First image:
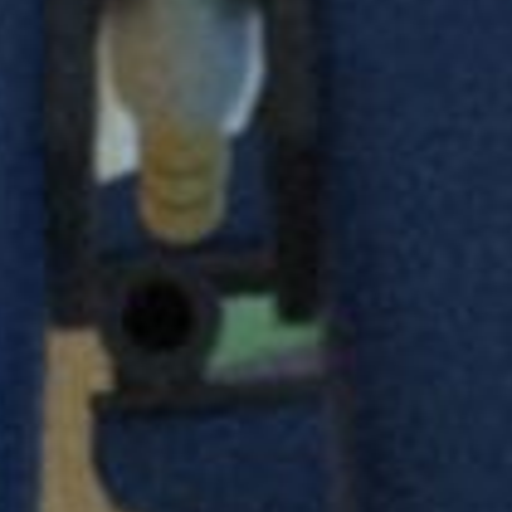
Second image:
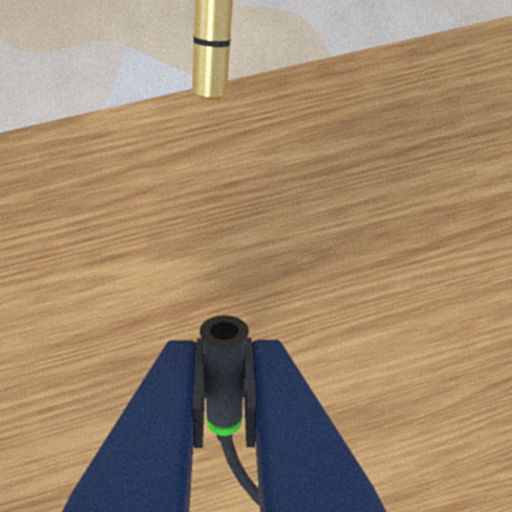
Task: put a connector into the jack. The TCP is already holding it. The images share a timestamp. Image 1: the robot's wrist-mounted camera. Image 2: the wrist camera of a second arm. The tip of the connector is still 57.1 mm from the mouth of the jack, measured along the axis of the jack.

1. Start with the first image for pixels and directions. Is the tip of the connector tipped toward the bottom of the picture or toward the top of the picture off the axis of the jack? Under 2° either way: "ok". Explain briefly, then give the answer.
Tip at (182, 203)
30 mm back along its center line: (180, 65)
If it were straight, that would be at (188, 95)
The difference has a component of 30.2 px toward the top of the picture
At about 15.05 px/mm, that's 30.2 / 15.05 = 2.0 mm
Its tail end leans asin(2.0 / 30) = 4° that way, so its tip points toward the bottom of the picture
So: down

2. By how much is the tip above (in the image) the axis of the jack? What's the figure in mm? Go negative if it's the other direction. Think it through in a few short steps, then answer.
Tip at (182, 203), jack at (159, 316)
Gap along the axis ≈ 57.1 mm
Pushed straight in, it lands at (175, 343)
Its miss has a component of 26.3 px toward the bottom of the picture
Scale that way ≈ 10.61 px/mm
Offset = 26.3 / 10.61 = 2.5 mm
So: -2.5

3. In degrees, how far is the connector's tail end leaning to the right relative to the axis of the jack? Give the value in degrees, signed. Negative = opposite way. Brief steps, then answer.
Tip at (182, 203)
30 mm back along its center line: (180, 65)
If it were straight, that would be at (188, 95)
The difference has a component of 8.3 px to the left
At about 15.45 px/mm, that's 8.3 / 15.45 = 0.5 mm
Its tail end leans asin(0.5 / 30) = 1° that way, so its tip points to the right
So: -1

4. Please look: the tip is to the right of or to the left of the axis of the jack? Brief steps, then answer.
Tip at (182, 203), jack at (159, 316)
Gap along the axis ≈ 57.1 mm
Pushed straight in, it lands at (175, 343)
Its miss has a component of 16.6 px to the right
Scale that way ≈ 10.44 px/mm
Offset = 16.6 / 10.44 = 1.6 mm
So: right
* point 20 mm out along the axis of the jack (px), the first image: (160, 273)
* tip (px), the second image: (209, 96)
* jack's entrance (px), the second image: (224, 330)
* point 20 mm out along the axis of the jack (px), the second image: (224, 263)
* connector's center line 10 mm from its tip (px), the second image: (212, 36)
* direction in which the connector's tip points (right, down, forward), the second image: [-0.10, 0.79, 0.61]
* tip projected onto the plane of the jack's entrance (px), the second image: (213, 334)

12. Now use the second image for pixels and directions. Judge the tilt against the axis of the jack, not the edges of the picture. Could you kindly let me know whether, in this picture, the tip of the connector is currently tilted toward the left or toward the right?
The tip is tilted toward the left.

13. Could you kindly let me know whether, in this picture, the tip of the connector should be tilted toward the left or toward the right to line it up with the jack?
The tip should be tilted toward the right.
